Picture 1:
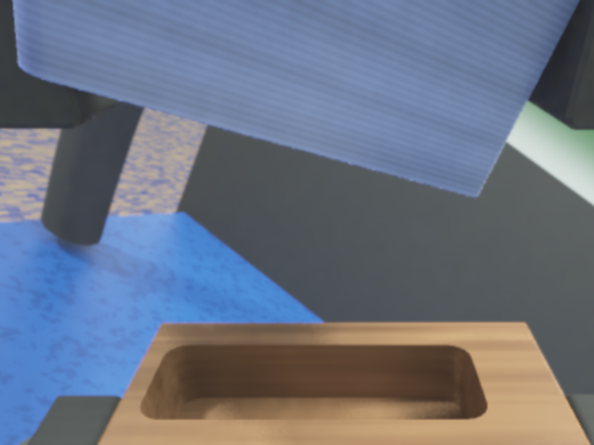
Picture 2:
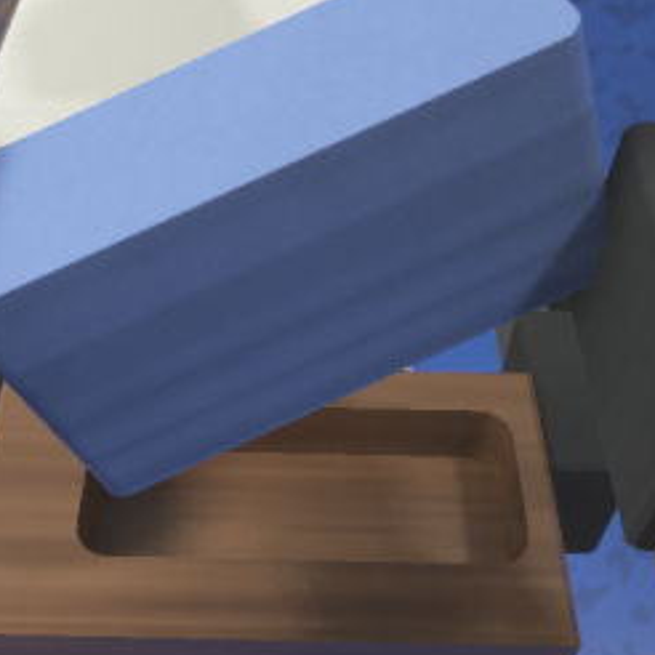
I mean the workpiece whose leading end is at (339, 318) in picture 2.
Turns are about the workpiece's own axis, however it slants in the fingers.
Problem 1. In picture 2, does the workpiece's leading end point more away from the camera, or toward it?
Away

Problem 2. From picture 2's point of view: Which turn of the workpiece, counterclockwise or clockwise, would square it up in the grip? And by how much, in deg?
Clockwise, 18°

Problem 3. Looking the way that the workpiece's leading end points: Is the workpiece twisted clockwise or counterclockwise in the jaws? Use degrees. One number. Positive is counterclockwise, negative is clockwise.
+18
